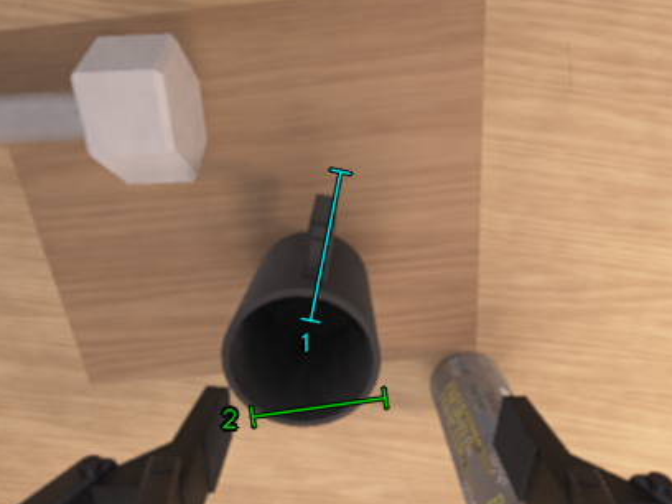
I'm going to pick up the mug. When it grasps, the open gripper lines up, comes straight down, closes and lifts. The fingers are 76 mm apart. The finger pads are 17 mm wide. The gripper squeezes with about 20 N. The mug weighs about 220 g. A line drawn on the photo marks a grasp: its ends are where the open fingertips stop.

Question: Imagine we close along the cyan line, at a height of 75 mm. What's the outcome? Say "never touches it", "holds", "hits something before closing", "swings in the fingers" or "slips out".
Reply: holds
